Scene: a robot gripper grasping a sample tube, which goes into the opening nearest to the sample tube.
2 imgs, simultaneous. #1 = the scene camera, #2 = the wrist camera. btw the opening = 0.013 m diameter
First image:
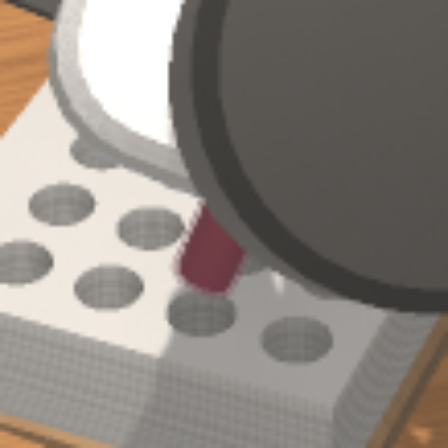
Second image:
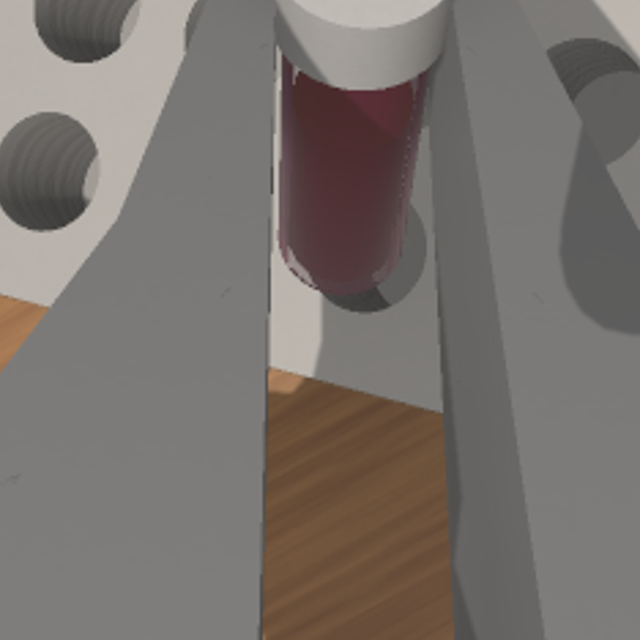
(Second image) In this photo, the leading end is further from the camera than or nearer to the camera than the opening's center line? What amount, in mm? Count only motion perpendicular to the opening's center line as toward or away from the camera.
further, 0.2 mm

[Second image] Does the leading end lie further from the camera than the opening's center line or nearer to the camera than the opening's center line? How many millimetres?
further, 0.2 mm

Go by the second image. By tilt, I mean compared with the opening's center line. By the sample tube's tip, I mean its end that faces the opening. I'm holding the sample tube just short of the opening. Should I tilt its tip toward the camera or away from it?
Toward the camera.

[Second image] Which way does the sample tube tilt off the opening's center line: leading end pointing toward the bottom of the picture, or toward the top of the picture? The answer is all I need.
down

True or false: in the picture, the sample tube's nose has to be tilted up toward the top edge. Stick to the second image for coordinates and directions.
True
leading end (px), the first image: [200, 283]
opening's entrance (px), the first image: [201, 313]
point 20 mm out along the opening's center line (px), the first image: [200, 229]
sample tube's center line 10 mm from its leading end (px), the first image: [221, 235]
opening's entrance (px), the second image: [364, 247]
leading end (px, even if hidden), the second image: [340, 241]
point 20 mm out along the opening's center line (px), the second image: [297, 234]
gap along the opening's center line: 7.1 mm
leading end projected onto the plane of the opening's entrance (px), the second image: [363, 245]
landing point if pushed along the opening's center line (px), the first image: [200, 312]
